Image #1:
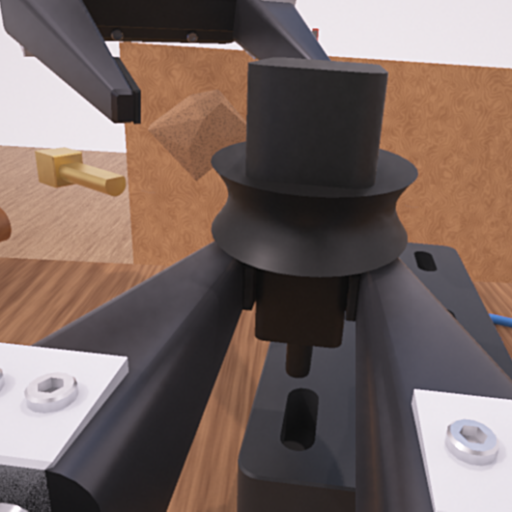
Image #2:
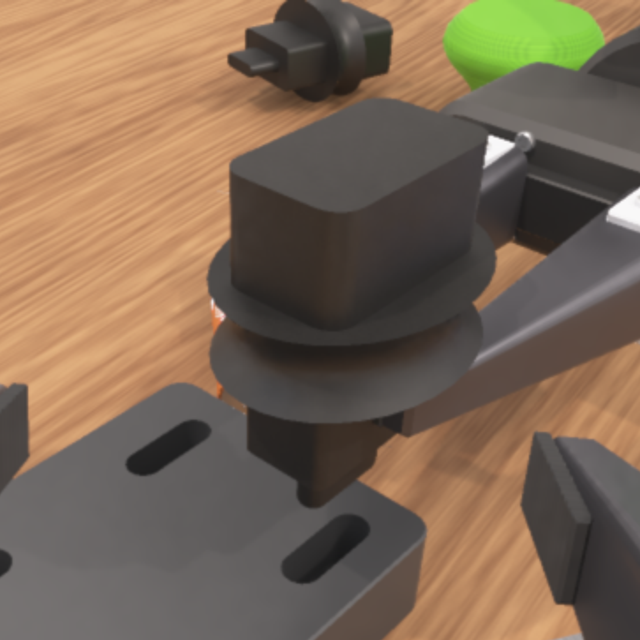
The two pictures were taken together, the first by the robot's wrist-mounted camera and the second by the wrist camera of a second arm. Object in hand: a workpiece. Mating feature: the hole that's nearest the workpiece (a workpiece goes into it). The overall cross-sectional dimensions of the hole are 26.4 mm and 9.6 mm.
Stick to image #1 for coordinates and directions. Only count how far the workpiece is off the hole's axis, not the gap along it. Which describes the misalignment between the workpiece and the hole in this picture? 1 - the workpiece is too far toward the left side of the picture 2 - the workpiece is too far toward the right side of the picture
1

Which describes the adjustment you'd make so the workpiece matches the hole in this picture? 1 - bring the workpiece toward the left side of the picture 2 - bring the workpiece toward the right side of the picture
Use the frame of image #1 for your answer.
2

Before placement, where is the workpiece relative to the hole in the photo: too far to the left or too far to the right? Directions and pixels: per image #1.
It's too far to the left.
